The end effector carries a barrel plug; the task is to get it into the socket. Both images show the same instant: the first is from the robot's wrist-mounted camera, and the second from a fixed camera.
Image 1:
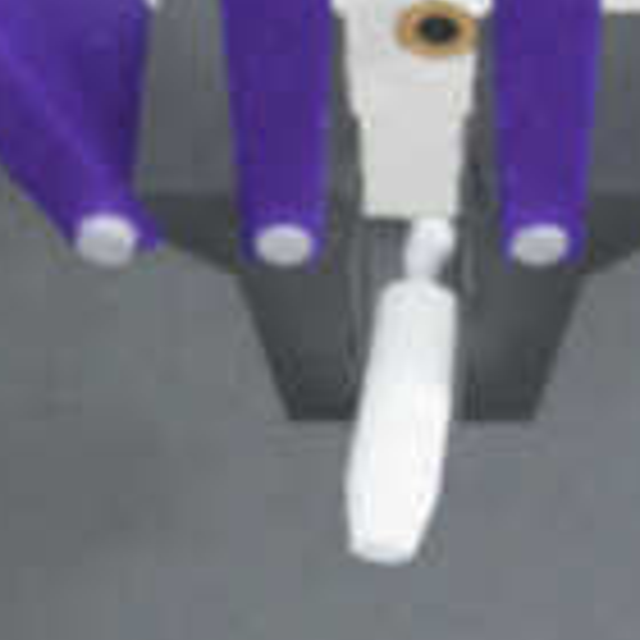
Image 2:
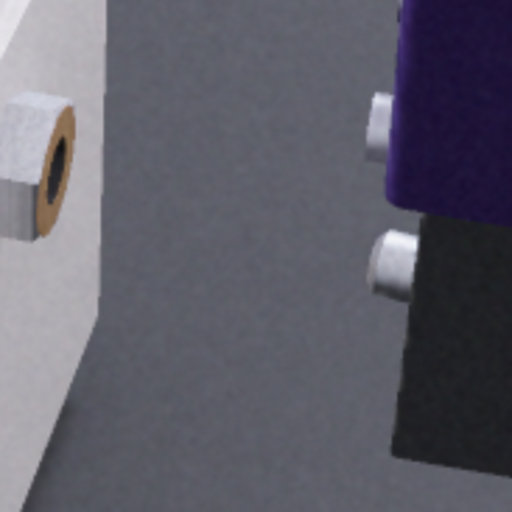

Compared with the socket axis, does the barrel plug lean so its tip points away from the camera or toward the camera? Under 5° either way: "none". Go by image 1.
none
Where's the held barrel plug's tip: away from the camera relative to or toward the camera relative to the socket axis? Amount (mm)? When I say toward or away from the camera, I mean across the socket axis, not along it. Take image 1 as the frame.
away, 3 mm
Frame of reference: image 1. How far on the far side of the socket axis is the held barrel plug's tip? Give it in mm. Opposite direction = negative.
+3
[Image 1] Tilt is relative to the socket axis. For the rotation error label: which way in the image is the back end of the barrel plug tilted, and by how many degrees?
Left, 6.0°
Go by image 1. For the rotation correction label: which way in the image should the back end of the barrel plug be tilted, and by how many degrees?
Right, 6.0°
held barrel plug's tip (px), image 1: [432, 226]
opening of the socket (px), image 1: [437, 30]
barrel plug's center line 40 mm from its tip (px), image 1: [383, 537]
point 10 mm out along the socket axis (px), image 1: [435, 93]
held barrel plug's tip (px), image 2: [373, 260]
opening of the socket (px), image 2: [56, 170]
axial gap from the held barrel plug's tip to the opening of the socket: 27 mm
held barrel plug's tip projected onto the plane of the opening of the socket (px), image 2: [56, 200]
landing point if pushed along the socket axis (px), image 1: [438, 48]
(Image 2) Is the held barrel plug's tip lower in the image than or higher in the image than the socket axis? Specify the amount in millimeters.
lower, 2 mm
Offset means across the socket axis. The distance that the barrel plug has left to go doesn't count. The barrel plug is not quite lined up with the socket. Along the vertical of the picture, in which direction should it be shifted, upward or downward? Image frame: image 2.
Upward
